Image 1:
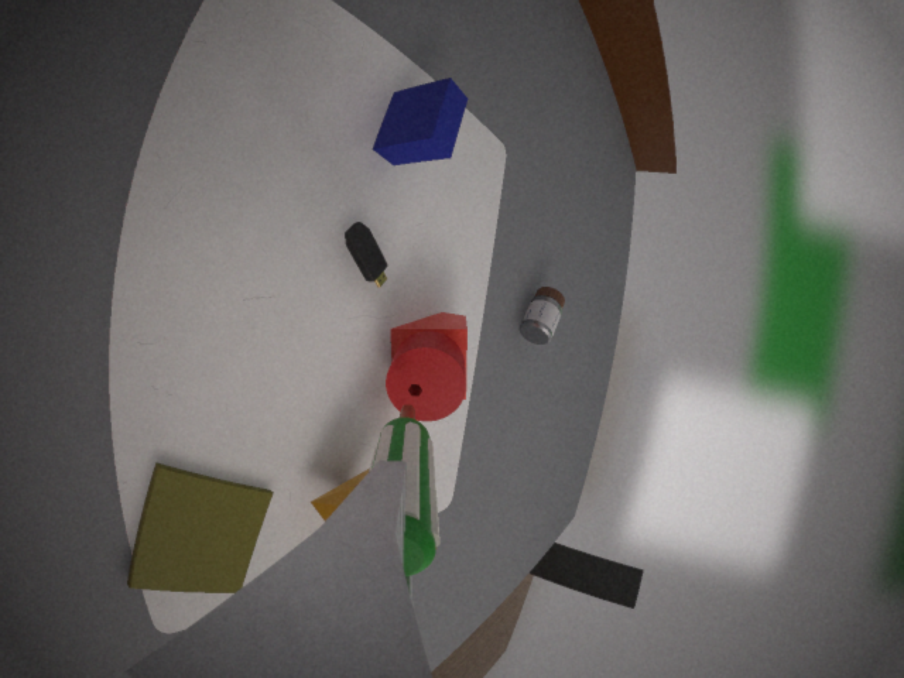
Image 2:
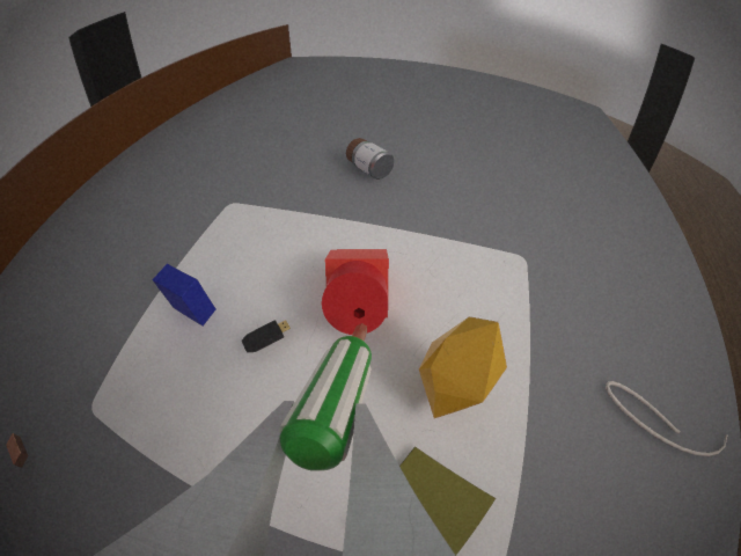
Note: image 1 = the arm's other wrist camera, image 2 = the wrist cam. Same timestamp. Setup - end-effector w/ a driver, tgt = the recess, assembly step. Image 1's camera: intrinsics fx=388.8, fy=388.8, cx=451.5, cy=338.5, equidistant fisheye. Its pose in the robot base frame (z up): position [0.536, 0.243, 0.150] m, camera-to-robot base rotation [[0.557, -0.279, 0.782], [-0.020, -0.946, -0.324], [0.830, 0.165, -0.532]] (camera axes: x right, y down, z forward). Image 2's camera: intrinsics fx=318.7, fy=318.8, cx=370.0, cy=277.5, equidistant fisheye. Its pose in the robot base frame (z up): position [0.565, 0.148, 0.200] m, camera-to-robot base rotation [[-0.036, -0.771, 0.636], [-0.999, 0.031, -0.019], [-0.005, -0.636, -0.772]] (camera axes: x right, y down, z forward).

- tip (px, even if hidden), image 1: (407, 410)
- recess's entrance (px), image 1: (415, 390)
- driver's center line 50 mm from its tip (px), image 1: (403, 457)
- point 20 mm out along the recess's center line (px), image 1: (411, 407)
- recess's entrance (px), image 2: (359, 313)
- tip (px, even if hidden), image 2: (362, 328)
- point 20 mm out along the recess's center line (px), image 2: (357, 327)
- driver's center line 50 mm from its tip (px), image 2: (344, 369)
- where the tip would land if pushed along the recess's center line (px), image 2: (362, 316)
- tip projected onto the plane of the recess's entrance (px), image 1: (411, 394)
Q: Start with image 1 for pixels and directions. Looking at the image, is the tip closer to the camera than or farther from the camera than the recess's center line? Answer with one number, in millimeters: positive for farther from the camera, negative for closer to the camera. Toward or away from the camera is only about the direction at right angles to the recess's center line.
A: 3
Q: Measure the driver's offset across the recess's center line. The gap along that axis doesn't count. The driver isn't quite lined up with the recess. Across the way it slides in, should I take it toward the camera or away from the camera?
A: toward
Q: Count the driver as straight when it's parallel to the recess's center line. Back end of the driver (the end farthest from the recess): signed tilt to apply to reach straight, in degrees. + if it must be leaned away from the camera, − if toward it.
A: 7.9°
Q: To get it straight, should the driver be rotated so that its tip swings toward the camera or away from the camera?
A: Toward the camera
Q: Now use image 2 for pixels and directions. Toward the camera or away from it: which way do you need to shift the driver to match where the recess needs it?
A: Toward
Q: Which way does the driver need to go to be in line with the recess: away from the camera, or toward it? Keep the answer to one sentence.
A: It needs to go toward the camera.
